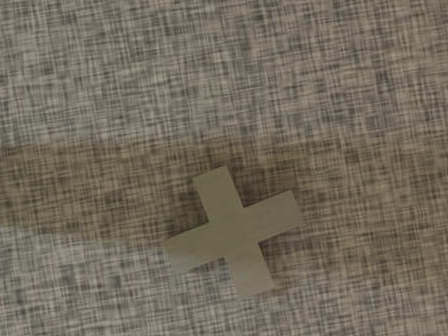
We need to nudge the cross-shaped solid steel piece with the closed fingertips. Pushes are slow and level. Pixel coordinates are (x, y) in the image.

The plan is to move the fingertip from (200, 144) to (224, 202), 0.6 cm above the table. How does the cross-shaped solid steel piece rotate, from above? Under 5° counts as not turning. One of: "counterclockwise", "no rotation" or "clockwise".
no rotation
